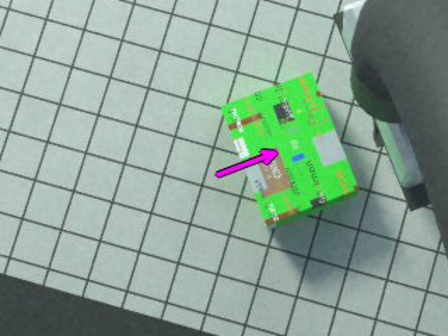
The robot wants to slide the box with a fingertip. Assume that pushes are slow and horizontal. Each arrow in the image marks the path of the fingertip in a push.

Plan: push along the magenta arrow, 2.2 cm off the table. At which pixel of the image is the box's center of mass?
(289, 151)

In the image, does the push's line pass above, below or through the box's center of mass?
Through it

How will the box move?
It slides along with almost no turn.
